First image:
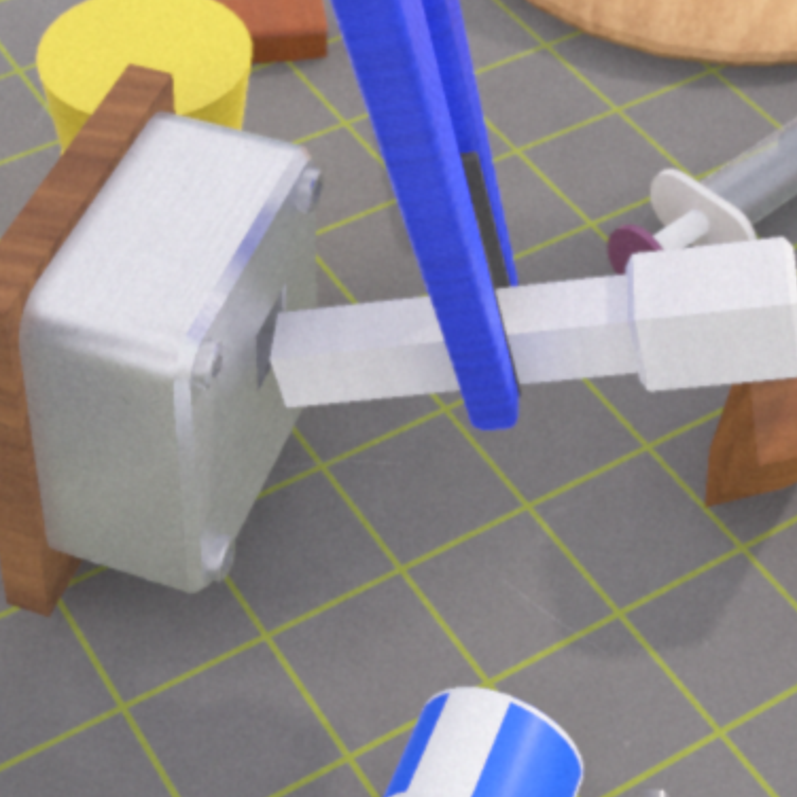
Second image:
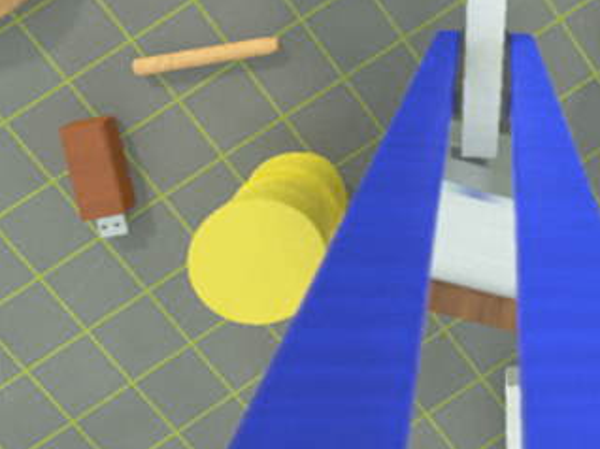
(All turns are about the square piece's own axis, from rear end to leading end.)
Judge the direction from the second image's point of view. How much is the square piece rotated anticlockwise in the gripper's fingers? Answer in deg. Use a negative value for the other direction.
-0.9
